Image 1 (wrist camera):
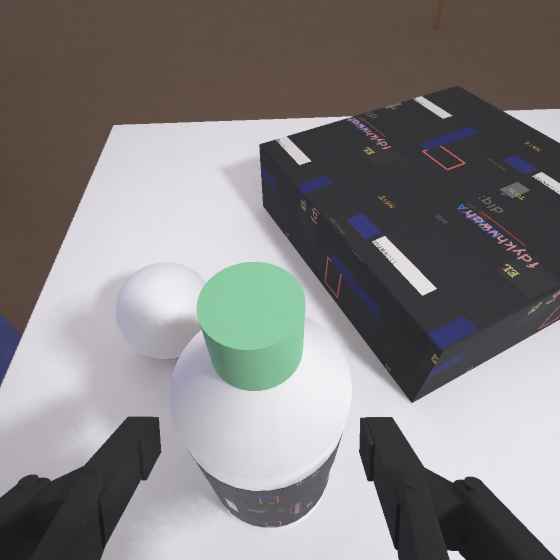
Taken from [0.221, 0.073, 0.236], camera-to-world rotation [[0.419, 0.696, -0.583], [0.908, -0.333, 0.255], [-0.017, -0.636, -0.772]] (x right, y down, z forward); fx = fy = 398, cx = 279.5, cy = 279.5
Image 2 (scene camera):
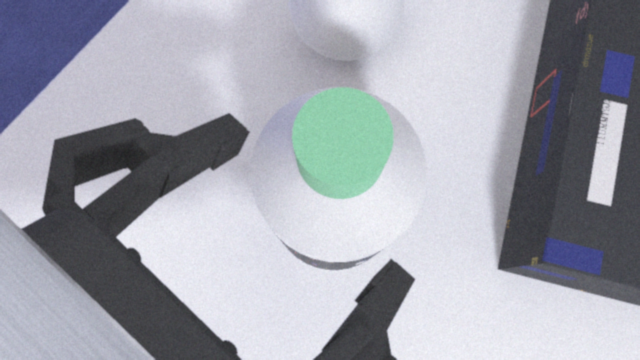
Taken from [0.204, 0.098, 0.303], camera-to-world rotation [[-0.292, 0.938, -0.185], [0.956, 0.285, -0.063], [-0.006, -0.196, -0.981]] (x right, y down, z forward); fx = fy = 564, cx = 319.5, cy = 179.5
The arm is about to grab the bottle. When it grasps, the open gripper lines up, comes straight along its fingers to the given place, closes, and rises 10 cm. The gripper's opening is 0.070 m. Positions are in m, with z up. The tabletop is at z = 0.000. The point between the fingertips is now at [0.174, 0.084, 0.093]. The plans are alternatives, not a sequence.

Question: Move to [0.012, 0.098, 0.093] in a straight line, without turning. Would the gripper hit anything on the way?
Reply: Yes

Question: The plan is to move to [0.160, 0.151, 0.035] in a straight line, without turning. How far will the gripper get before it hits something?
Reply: About 0.009 m

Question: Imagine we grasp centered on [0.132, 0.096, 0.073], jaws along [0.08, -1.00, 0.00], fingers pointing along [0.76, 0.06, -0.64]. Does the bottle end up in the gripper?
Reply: No.

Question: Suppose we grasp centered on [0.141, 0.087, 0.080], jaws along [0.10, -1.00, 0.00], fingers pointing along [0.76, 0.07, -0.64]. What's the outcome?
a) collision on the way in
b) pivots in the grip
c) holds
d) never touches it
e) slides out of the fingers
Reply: e

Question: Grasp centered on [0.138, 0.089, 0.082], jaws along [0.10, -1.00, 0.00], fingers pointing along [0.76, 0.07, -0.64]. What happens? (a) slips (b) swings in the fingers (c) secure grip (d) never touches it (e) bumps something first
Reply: a

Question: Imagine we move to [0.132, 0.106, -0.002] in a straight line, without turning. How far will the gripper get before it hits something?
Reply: About 0.062 m

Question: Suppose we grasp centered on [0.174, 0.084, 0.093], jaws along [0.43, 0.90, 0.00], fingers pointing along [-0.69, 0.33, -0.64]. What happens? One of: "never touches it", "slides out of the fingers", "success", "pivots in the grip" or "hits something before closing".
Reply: success
